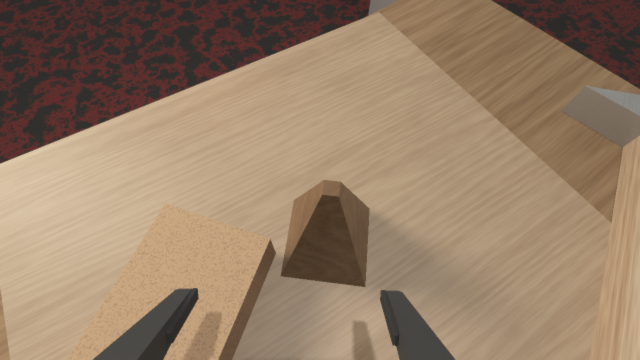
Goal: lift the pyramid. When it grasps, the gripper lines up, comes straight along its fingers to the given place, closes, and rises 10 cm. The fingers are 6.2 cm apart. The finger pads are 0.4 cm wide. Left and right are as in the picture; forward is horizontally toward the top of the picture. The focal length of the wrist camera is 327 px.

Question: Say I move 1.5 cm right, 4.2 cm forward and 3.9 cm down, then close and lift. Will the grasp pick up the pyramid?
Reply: Yes

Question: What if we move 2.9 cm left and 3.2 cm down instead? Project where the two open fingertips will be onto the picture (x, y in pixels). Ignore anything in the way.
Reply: [153, 305] and [299, 306]

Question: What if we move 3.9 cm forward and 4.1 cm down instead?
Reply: [238, 228] and [359, 229]

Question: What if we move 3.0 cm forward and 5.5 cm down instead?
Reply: [241, 252] and [358, 254]

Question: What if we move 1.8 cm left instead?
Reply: [145, 292] and [327, 294]
